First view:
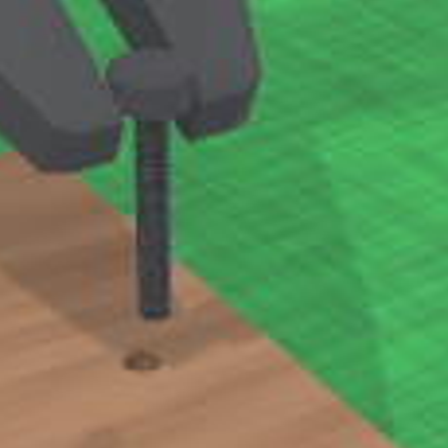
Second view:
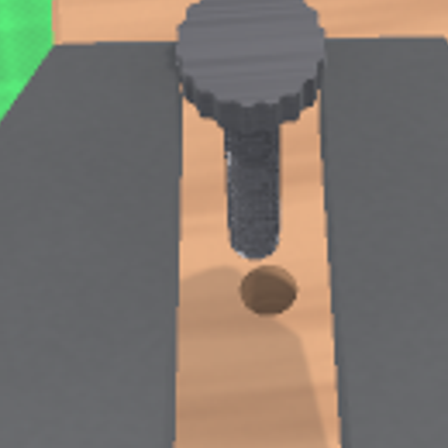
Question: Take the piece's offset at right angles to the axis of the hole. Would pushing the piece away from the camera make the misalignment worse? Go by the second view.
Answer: Yes
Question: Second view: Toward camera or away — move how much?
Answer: 1.3 mm toward the camera.
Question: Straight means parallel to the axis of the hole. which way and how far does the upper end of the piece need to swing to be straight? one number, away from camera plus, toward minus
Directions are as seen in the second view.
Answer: +1.8°
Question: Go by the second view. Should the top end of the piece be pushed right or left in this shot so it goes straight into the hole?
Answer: Left.
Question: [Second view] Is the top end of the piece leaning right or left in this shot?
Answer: Right.
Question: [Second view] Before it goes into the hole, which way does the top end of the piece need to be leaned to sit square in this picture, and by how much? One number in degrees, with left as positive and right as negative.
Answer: 2.2°
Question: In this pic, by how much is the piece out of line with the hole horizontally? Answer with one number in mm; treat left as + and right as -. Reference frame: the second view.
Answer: +0.7 mm
